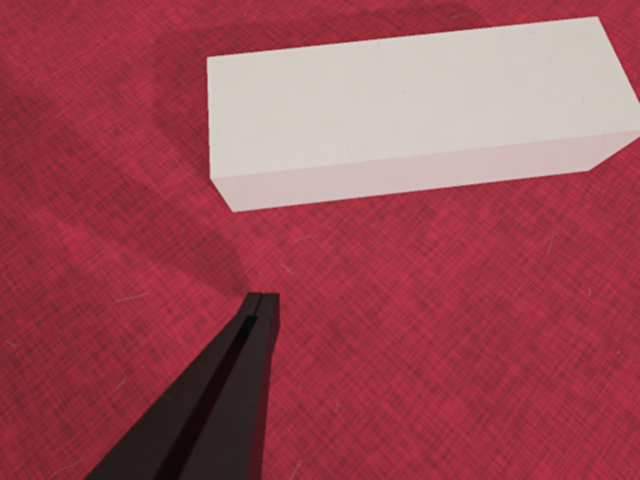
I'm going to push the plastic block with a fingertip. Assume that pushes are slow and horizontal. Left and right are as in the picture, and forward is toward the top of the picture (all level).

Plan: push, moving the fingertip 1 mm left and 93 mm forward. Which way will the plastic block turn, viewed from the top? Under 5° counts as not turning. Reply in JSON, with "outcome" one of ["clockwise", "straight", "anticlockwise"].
{"outcome": "clockwise"}

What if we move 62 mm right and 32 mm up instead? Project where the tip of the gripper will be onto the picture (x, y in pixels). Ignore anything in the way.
(432, 300)

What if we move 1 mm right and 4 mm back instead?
(266, 320)
